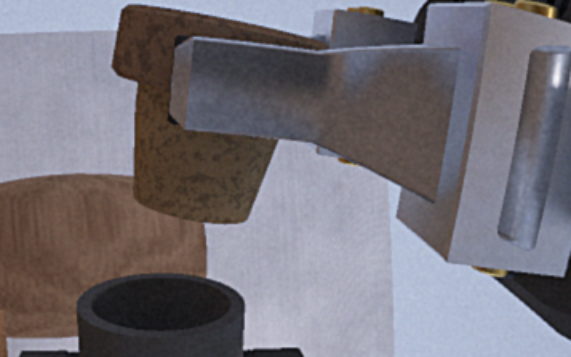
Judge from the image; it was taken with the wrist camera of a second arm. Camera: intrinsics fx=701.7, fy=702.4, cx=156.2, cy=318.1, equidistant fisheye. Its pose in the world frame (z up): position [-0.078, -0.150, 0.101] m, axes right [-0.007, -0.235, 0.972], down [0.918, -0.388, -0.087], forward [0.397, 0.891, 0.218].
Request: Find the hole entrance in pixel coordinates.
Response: (160, 301)
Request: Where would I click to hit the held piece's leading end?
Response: (190, 205)
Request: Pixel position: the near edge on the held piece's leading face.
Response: (192, 220)
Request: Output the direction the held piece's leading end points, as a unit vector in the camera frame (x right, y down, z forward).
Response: [-0.18, 0.90, 0.39]
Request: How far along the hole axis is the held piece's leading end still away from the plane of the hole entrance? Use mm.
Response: 16 mm
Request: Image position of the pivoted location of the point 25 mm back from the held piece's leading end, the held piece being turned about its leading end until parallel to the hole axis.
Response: (191, 46)
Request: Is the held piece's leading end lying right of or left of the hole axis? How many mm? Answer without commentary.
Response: Right, 5 mm
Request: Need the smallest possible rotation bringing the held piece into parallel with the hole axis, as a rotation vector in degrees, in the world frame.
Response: [0, -10, -2]
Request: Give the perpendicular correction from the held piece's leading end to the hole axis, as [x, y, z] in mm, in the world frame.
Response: [0.1, 1.2, -4.7]
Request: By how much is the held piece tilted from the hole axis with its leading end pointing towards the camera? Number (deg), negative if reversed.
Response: 0
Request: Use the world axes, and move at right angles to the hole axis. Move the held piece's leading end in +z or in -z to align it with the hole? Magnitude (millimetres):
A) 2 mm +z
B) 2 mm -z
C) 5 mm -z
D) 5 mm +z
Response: C
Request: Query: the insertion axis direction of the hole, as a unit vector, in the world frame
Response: [1.00, 0.00, 0.01]
